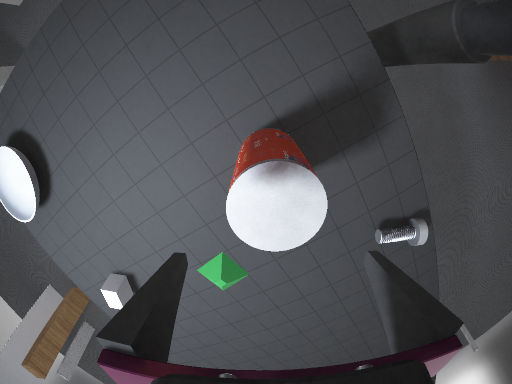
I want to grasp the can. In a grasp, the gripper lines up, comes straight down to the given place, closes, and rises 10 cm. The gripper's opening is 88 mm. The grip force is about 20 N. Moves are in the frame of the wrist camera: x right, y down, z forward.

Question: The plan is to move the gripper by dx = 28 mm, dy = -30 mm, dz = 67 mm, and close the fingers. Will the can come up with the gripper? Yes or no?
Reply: No

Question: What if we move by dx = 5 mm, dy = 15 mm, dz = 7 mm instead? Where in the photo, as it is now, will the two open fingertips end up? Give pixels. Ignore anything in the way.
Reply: [202, 282] and [365, 279]

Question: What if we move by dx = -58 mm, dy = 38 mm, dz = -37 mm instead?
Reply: [62, 340] and [248, 377]

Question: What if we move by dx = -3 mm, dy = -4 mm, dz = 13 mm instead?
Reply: [187, 244] and [350, 243]

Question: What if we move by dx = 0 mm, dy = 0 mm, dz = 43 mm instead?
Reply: [204, 241] and [338, 240]
